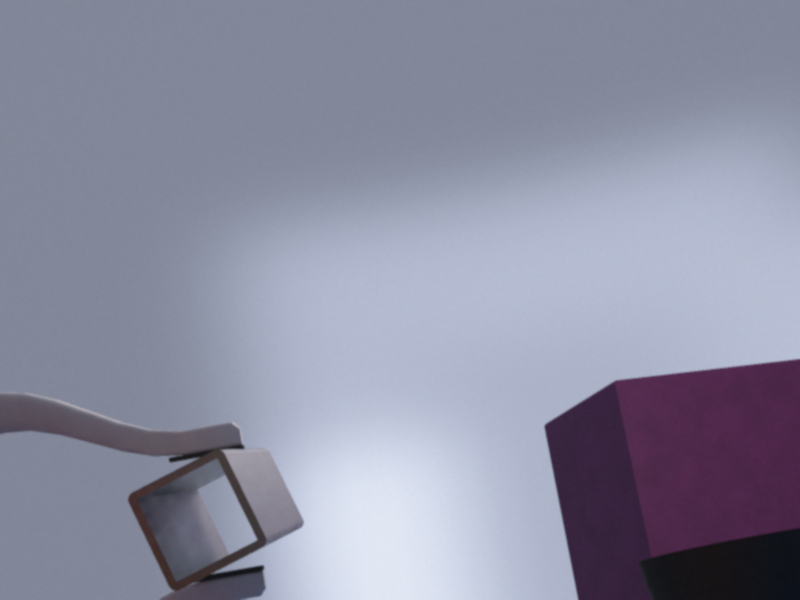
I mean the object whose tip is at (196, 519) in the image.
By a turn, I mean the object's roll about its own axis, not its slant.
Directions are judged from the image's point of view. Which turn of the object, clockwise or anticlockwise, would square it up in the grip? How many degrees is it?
17 deg clockwise
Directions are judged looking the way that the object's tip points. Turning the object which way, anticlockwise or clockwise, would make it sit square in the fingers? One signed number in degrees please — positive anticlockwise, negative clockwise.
17
